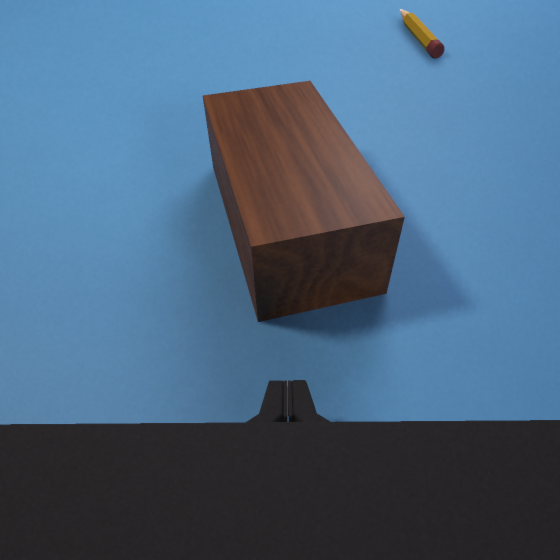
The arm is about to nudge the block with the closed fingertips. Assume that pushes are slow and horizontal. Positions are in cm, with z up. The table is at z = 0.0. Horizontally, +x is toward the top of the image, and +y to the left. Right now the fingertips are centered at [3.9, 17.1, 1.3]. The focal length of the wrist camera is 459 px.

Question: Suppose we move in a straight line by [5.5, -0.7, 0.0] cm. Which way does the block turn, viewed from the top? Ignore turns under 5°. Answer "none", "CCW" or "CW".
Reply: none

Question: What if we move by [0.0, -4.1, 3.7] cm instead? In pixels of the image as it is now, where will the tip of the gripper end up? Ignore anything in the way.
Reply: [452, 329]

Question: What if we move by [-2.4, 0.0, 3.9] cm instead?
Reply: [287, 417]

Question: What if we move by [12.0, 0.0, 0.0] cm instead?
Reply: [284, 174]
